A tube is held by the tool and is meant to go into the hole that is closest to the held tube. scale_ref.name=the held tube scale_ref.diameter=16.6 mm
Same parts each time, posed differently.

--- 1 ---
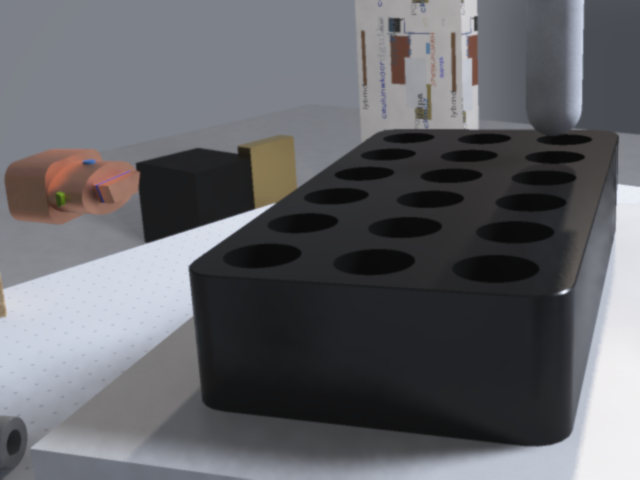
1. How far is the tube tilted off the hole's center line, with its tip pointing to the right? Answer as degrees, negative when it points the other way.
0
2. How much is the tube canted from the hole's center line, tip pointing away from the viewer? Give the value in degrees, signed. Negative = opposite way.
0
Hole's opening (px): (554, 157)

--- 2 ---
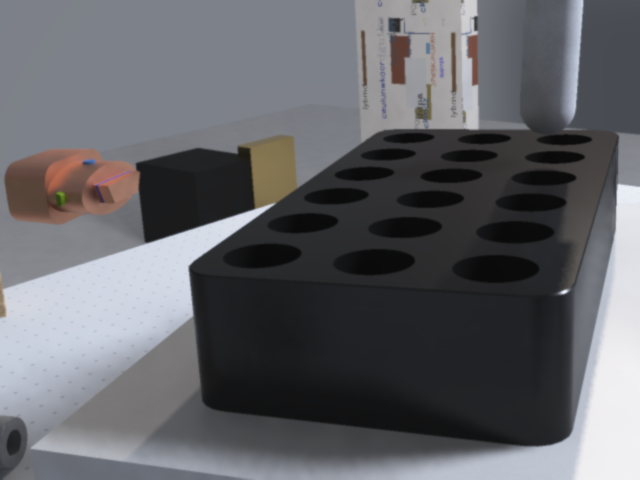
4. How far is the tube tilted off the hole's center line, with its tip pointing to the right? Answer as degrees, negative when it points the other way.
-3
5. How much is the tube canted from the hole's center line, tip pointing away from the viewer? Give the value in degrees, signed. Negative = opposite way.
2
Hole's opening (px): (554, 157)

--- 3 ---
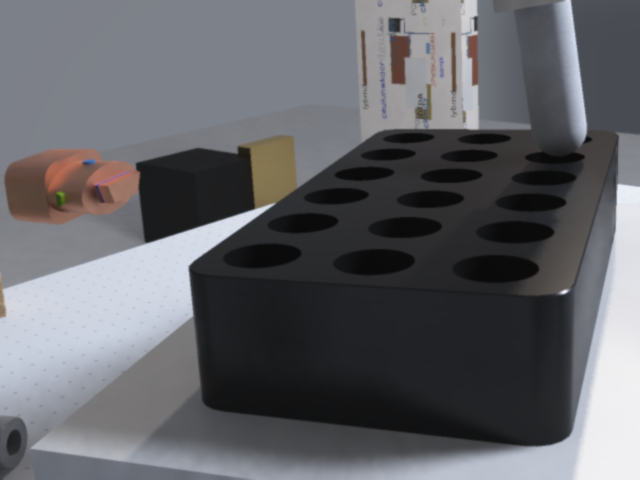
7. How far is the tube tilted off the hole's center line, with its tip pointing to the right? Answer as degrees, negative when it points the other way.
8
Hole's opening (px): (554, 157)

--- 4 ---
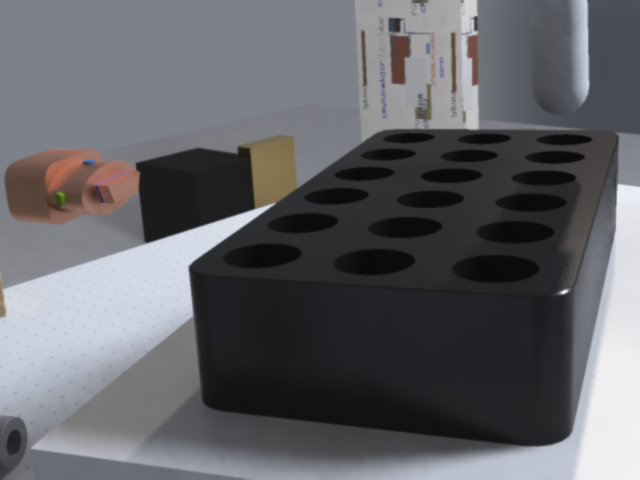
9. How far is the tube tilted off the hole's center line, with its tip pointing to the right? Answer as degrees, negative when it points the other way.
2
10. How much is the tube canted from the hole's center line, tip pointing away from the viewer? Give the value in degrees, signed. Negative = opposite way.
-1
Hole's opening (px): (554, 157)

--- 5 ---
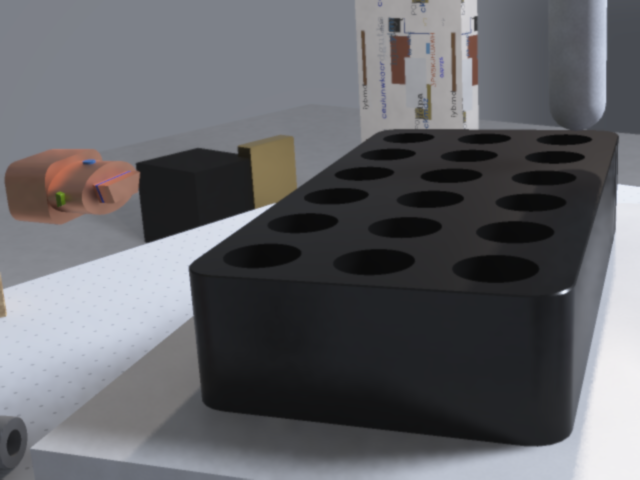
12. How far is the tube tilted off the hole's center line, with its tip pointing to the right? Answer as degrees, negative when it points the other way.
1
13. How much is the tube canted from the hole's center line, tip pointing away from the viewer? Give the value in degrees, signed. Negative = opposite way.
-3
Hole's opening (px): (554, 157)

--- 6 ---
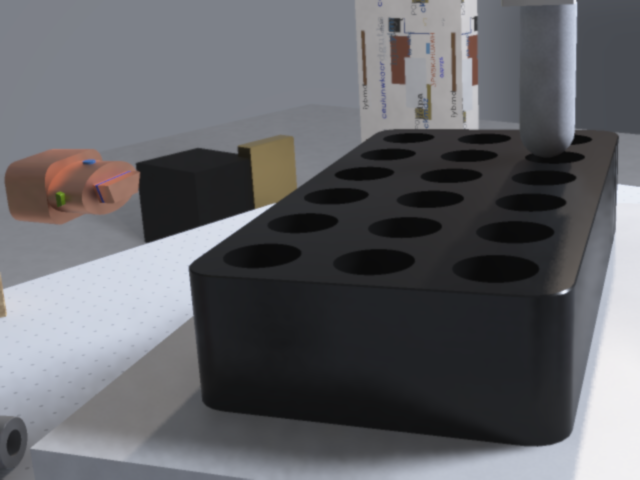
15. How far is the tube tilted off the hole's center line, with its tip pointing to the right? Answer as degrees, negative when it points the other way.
0
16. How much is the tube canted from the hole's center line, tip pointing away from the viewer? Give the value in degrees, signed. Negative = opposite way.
0
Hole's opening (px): (554, 157)

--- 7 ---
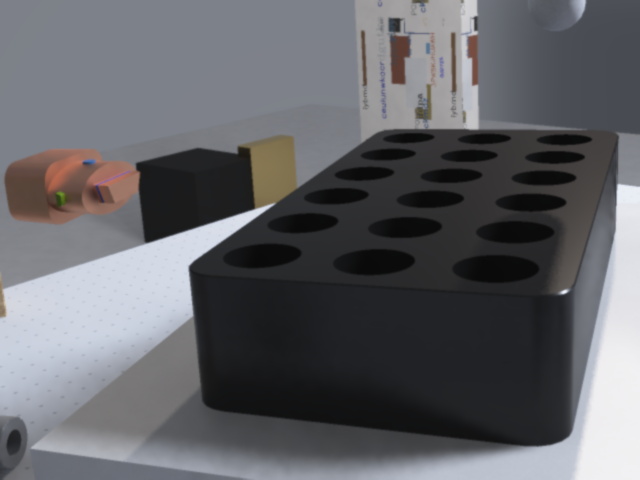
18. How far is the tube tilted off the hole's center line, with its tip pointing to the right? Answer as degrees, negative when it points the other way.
0
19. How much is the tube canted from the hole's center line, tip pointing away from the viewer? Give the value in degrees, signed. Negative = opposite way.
0
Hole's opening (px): (554, 157)

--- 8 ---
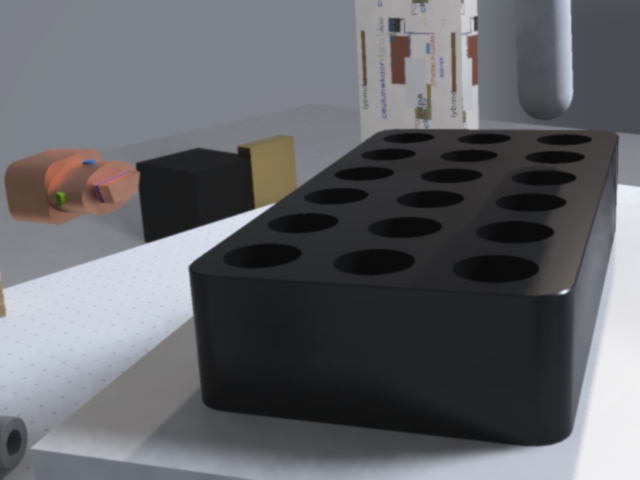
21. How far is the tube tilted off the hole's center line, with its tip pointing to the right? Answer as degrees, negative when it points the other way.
3
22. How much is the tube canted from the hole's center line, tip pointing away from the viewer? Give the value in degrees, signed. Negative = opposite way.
3
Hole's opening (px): (554, 157)
